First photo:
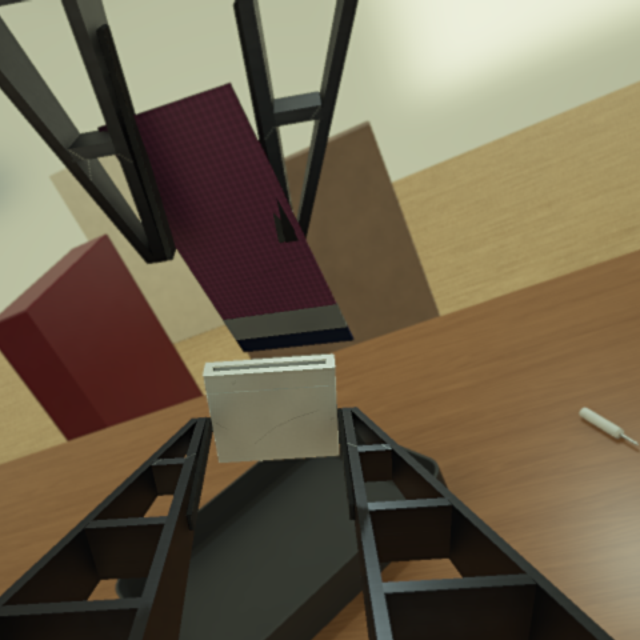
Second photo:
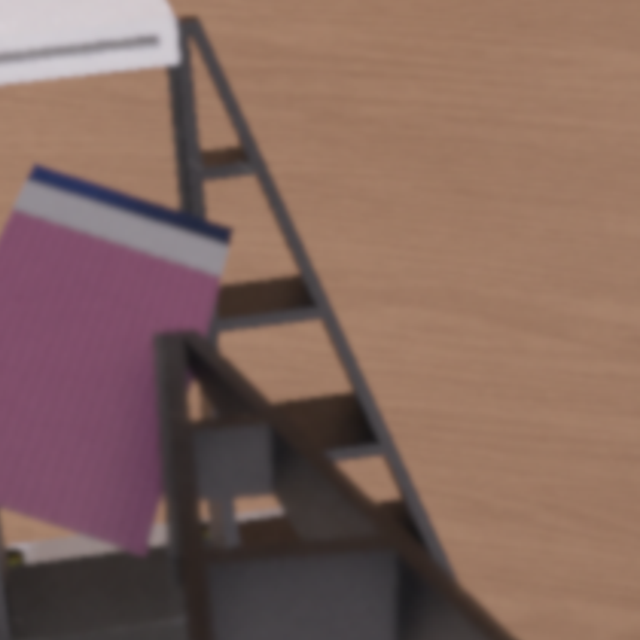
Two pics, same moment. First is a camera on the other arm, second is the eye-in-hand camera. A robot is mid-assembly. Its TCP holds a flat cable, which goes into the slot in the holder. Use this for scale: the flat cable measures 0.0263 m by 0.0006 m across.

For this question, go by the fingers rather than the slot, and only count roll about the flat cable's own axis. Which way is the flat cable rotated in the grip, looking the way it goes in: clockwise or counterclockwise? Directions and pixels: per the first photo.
clockwise

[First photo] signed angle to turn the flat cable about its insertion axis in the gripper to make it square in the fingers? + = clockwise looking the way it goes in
-18°

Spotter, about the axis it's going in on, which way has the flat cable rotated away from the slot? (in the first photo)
Clockwise

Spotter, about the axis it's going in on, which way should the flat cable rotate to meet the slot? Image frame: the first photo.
Counterclockwise

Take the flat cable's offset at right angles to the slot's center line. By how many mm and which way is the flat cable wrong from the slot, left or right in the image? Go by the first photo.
6.6 mm right

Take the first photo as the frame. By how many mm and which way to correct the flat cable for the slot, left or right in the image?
6.6 mm left

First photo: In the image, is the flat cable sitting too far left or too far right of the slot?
Right

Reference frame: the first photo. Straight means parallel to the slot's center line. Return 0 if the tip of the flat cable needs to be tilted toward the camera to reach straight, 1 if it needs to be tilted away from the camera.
0

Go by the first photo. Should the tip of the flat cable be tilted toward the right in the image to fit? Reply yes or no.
no

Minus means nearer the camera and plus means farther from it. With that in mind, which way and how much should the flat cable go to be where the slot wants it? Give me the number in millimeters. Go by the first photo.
+15.8 mm

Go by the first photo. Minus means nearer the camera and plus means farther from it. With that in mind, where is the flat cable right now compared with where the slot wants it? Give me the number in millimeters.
-15.8 mm

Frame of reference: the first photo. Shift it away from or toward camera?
Away
